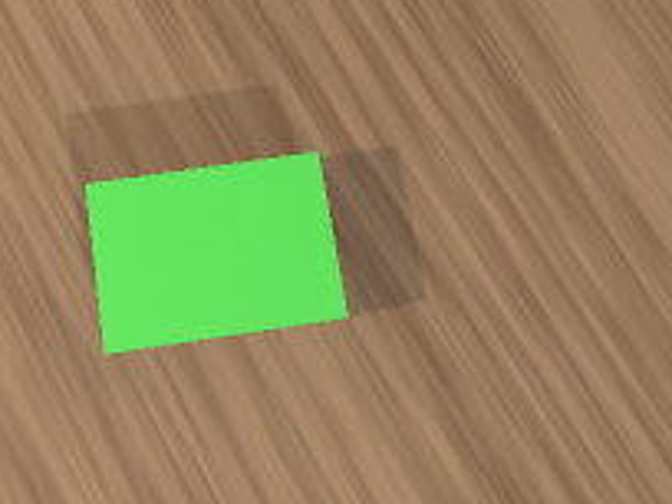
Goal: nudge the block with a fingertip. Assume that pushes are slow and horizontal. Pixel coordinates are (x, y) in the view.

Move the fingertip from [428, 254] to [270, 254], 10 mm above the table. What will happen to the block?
It slides along with almost no turn.
